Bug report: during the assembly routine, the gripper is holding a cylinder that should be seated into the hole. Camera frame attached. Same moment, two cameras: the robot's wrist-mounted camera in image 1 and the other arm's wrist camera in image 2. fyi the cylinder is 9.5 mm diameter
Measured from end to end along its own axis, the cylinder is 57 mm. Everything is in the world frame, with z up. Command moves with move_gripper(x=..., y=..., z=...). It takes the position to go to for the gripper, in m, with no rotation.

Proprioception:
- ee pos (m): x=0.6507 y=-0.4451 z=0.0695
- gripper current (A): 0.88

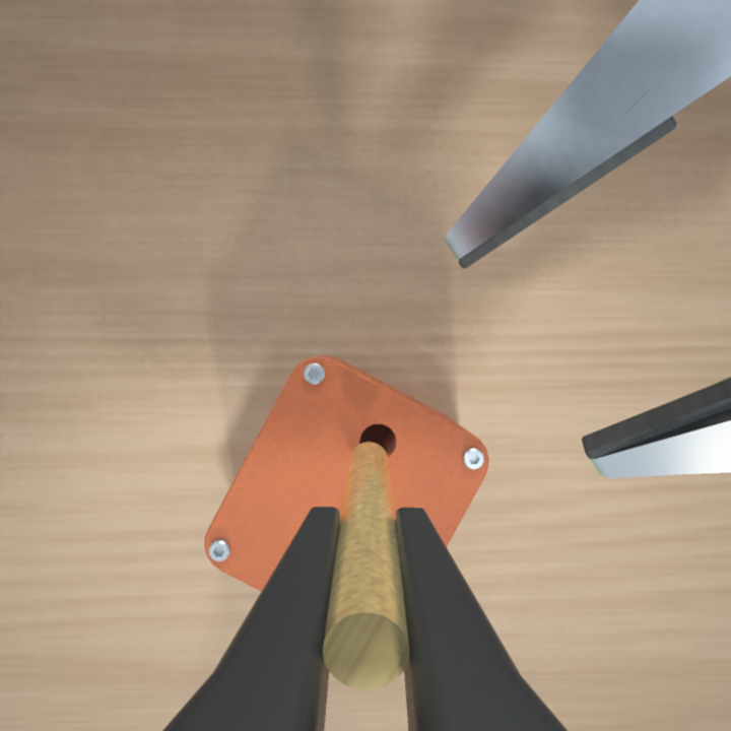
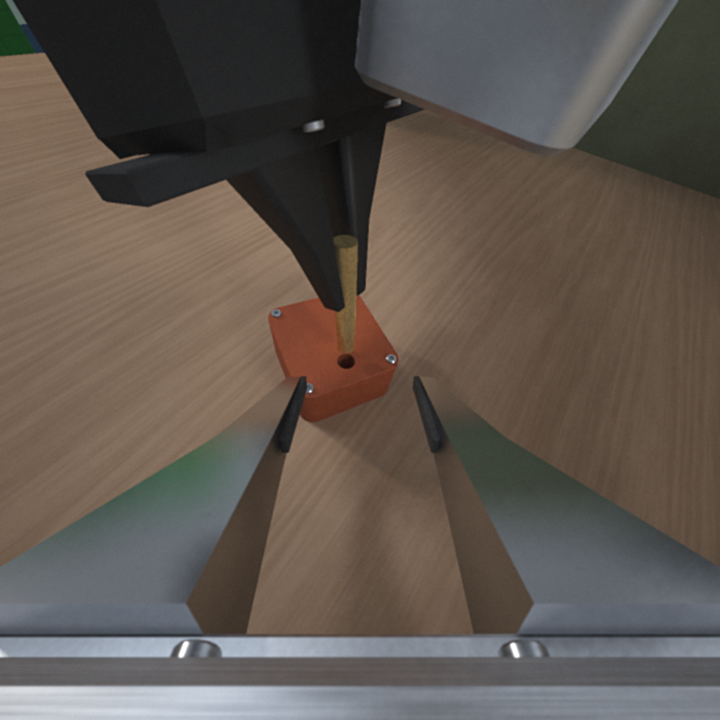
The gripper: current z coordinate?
0.0695 m
